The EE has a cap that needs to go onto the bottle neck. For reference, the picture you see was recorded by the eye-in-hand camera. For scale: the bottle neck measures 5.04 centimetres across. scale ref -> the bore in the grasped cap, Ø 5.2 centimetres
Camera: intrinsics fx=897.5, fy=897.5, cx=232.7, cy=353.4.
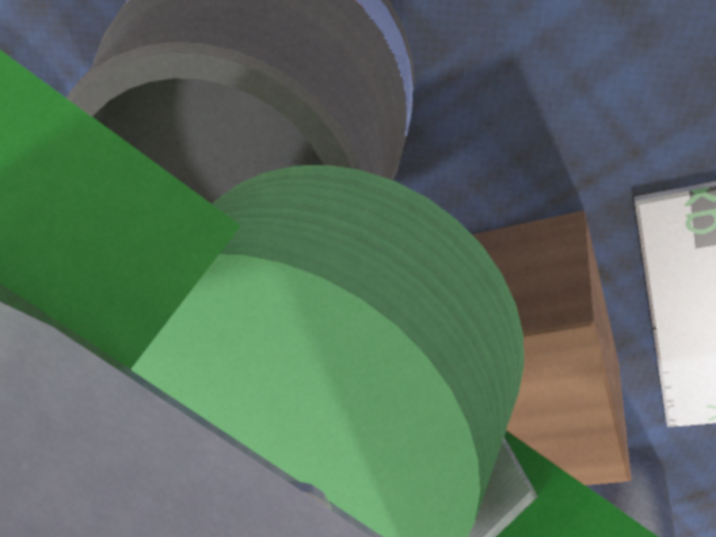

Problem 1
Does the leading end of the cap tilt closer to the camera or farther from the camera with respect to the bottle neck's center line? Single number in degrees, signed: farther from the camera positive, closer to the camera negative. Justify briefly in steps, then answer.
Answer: If it were straight, the cap would be seen about 40° from end-on
It's seen about 38° from end-on
Its rear end leans 40 - 38 = 2° closer to the camera, so its leading end points farther from the camera
So: 2

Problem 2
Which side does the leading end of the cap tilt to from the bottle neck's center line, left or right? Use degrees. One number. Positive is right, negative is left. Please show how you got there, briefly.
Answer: Leading end at (337, 336)
20 mm back along its center line: (287, 411)
If it were straight, that would be at (314, 429)
The difference has a component of 31.8 px left
At about 7.35 px/mm, that's 31.8 / 7.35 = 4.3 mm
Its rear end leans asin(4.3 / 20) = 12° that way, so its leading end points right
So: 12

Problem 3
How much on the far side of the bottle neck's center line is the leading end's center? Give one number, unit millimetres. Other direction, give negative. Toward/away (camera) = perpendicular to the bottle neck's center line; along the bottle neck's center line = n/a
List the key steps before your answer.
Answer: Leading end at (337, 336), bottle neck at (200, 209)
Gap along the axis ≈ 6.2 mm
Pushed straight on, it lands at (343, 312)
Its miss has a component of 47.7 px farther from the camera
Scale that way ≈ 5.21 px/mm
Offset = 47.7 / 5.21 = 9.2 mm
So: 9.2

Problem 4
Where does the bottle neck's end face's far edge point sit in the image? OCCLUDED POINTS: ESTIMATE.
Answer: (169, 322)

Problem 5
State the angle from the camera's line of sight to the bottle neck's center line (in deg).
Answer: 36°
